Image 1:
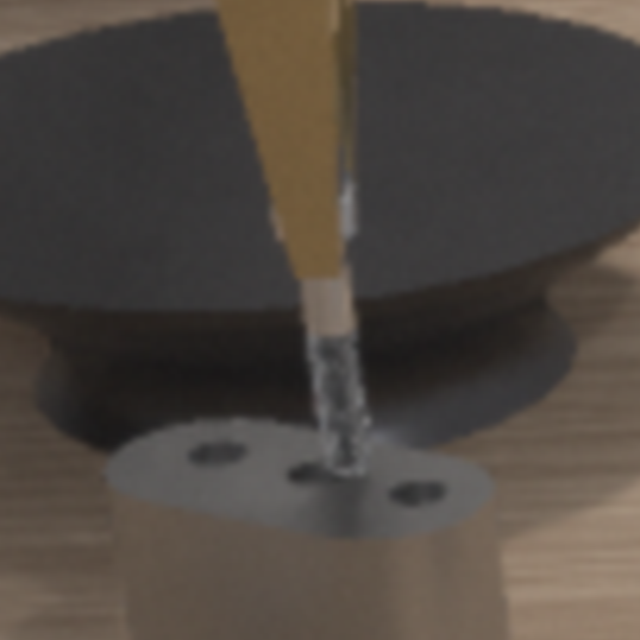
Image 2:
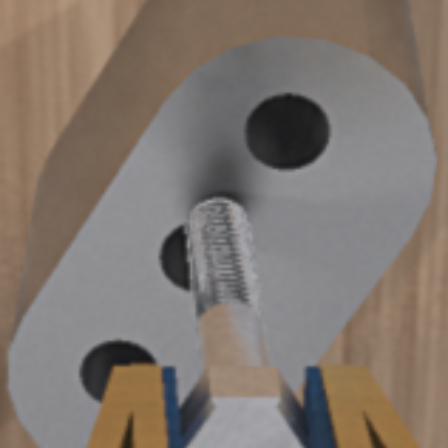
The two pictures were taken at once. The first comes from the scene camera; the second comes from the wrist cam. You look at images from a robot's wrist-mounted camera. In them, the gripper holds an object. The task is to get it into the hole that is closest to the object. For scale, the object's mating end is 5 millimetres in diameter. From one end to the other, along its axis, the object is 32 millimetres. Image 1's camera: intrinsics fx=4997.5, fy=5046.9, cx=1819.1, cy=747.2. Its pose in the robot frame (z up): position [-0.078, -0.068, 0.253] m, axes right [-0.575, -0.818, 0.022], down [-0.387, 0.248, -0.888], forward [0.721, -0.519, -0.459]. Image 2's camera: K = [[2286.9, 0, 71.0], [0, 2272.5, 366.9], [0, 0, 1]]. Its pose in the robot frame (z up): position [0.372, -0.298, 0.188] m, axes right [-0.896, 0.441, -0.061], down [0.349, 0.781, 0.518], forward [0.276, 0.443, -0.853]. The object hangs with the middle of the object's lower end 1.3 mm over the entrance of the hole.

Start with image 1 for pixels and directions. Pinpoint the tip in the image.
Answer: (348, 465)
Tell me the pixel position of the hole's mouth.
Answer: (317, 473)
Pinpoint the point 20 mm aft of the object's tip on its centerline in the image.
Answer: (326, 293)
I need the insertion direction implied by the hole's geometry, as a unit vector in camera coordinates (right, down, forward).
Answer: [-0.02, 0.89, 0.46]
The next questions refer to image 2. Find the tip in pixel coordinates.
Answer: (217, 225)
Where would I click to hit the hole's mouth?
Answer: (200, 257)
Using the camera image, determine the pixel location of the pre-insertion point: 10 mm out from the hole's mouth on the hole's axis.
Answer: (198, 321)
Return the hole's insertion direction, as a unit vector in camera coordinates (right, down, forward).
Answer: [0.06, -0.52, 0.85]
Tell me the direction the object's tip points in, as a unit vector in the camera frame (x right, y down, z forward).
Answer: [0.00, -0.52, 0.86]
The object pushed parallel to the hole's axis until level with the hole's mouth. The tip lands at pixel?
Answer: (217, 218)
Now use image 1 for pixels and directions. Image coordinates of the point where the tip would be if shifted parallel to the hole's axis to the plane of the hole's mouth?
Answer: (350, 476)
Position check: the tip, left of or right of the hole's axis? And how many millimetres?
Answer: right, 3 mm
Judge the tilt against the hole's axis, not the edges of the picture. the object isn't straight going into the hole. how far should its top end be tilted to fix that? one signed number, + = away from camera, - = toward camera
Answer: +3°
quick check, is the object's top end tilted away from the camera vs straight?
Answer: no
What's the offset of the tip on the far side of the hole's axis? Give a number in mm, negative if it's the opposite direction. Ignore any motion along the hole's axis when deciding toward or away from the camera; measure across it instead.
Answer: -2
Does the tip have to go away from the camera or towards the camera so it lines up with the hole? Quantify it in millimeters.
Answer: away, 2 mm
